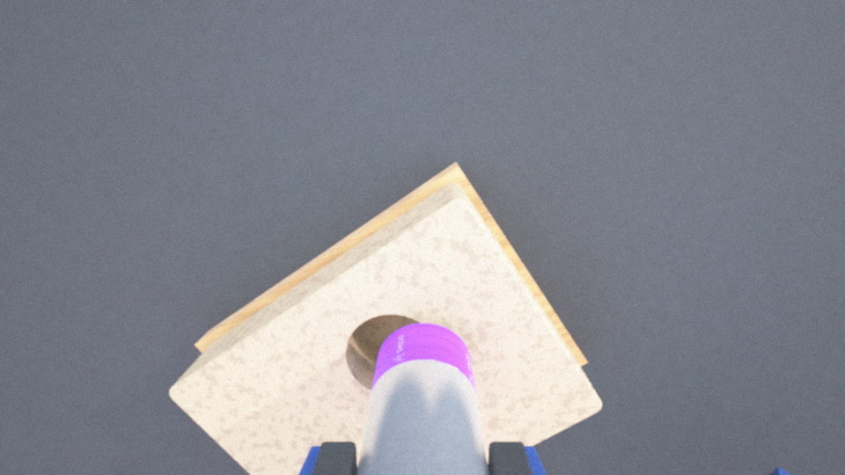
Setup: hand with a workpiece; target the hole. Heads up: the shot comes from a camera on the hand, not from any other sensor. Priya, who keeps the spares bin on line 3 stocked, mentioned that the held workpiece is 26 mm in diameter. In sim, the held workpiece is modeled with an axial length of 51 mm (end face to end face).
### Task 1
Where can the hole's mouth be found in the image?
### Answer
[392, 356]

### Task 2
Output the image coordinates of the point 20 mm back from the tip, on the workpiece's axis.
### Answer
[423, 415]

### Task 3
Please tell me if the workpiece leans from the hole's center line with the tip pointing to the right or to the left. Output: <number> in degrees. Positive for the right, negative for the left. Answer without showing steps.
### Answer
0.2

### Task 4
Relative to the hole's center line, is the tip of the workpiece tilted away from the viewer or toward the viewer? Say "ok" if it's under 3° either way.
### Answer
ok

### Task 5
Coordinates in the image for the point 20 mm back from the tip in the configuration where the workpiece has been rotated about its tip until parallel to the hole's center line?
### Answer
[424, 413]

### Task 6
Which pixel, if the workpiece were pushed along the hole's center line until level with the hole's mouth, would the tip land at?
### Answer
[424, 354]

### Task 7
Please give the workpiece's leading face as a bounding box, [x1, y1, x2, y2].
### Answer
[377, 322, 470, 400]

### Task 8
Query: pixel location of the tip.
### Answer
[424, 362]

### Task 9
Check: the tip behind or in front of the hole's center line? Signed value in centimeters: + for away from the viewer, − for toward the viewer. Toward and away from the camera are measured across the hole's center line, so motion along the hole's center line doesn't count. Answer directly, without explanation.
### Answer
-0.10

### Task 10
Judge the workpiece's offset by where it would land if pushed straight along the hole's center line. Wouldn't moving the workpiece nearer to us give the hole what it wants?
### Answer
No

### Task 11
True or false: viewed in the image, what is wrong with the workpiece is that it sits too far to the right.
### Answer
True

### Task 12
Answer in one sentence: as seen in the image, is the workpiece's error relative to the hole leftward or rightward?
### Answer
Its error is rightward.

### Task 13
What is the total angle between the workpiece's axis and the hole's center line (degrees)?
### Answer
2.0
